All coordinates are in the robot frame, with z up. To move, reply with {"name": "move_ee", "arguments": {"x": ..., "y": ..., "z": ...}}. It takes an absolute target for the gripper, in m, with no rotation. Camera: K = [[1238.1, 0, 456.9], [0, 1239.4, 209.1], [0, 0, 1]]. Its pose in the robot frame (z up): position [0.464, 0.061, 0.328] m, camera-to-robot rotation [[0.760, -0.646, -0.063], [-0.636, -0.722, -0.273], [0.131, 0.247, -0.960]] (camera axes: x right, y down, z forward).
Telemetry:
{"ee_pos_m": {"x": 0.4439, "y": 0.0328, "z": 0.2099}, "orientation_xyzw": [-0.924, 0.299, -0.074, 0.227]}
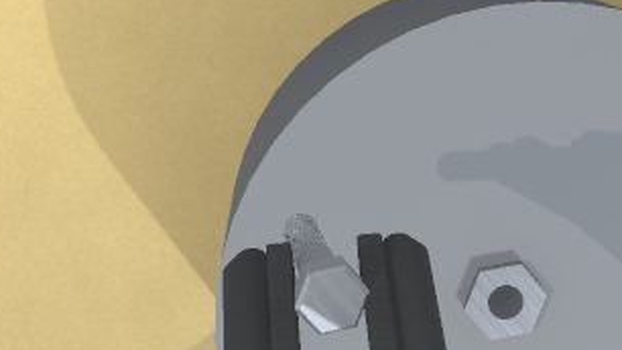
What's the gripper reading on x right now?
0.4439 m
